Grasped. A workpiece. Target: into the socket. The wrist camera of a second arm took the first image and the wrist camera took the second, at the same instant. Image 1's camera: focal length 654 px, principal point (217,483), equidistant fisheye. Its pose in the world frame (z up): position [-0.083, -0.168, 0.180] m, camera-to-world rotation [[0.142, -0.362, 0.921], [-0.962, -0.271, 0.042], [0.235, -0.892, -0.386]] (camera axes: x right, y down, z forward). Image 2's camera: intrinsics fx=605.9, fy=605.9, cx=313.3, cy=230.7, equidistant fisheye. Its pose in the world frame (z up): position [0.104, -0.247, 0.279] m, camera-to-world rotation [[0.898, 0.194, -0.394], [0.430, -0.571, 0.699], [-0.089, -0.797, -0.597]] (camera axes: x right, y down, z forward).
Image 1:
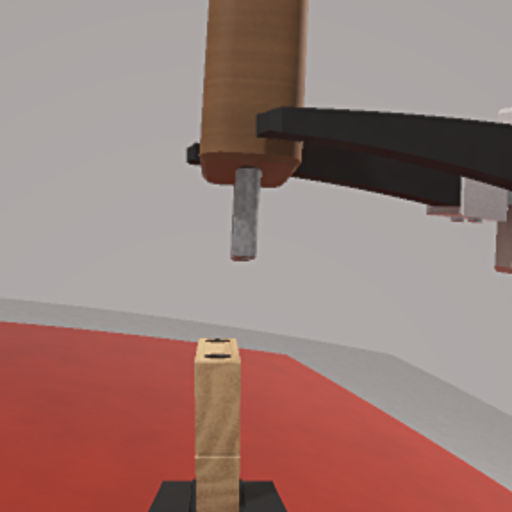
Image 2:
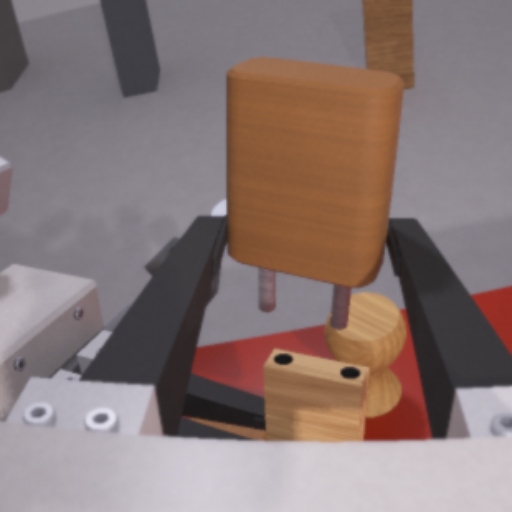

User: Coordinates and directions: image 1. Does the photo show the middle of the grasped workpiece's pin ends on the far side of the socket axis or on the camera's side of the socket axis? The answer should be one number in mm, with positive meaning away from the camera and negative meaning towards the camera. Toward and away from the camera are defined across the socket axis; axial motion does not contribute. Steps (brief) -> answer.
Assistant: Image 1: tip at (242,260), socket at (217,347)
Image 2: tip at (302,317), socket at (316,366)
Let g be the gap along the axis, d the offset away from image 1's camera, and s the offset to the right in image 1
s ≈ 4.8 mm
In image 1 it looks 17.4 mm out along the axis: 0.99 g + 0.17 d = 17.4
In image 2 it looks -3.8 mm across the axis (right is positive): 0.95 d - 0.31 s = -3.8
Solving: g = 18.0 mm, d = -2.4 mm
=> -2.4

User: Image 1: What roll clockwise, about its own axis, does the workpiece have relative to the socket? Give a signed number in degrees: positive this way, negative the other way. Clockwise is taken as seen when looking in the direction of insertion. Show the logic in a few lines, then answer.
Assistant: Across its tip, its midline runs from (231,259) to (252,260)
Matched to the socket, that would run from (231,259) to (252,260)
So it's rolled about 0°
=> 0

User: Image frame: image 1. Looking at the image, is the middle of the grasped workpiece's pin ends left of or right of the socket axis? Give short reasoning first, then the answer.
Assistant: Tip at (242,260), socket at (217,347)
Gap along the axis ≈ 18.0 mm
Pushed straight in, it lands at (241,350)
Its miss has a component of 23.8 px right
Scale that way ≈ 4.94 px/mm
Offset = 23.8 / 4.94 = 4.8 mm
=> right

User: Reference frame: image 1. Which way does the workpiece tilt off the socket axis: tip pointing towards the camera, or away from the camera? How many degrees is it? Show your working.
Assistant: If it were straight, the workpiece would be seen about 88° from end-on
It's seen about 91° from end-on
Its back end leans 91 - 88 = 3° away from the camera, so its tip points towards the camera
=> 3 degrees towards

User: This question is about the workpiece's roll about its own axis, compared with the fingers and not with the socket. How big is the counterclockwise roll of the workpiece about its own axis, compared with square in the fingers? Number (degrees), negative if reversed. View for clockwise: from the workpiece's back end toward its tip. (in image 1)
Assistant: -18

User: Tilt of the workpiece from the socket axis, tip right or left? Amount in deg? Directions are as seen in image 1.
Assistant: 3 degrees left

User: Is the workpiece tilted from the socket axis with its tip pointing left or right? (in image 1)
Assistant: left
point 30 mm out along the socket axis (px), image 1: (217,200)
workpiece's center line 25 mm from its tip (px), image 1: (248,136)
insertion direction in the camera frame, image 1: [0.00, 0.93, 0.37]
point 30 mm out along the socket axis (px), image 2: (318,268)
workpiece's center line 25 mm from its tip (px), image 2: (306,229)
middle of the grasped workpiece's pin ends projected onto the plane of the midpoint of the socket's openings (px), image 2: (301,374)
